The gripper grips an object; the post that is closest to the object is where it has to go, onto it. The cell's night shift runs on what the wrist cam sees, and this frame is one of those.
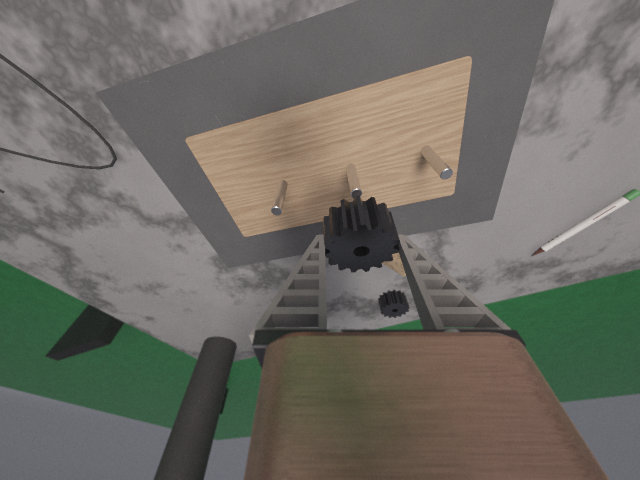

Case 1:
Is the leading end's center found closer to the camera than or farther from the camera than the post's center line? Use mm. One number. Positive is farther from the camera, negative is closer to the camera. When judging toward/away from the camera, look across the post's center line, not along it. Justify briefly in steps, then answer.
Leading end at (356, 222), post at (356, 194)
Gap along the axis ≈ 39.4 mm
Pushed straight on, it lands at (350, 188)
Its miss has a component of 7.4 px closer to the camera
Scale that way ≈ 1.25 px/mm
Offset = 7.4 / 1.25 = 5.9 mm
So: -5.9
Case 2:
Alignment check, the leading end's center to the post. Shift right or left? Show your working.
Leading end at (356, 222), post at (356, 194)
Gap along the axis ≈ 39.4 mm
Pushed straight on, it lands at (350, 188)
Its miss has a component of 5.1 px left
Scale that way ≈ 1.46 px/mm
Offset = 5.1 / 1.46 = 3.5 mm
So: right
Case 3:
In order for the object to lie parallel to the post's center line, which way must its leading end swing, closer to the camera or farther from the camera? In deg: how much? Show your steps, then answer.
Leading end at (356, 222)
20 mm back along its center line: (361, 250)
If it were straight, that would be at (361, 247)
The difference has a component of 3.6 px farther from the camera
At about 1.41 px/mm, that's 3.6 / 1.41 = 2.6 mm
Its rear end leans asin(2.6 / 20) = 7° that way, so its leading end points closer to the camera
So: farther, 7°
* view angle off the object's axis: 46°
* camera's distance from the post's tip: 17.2 cm
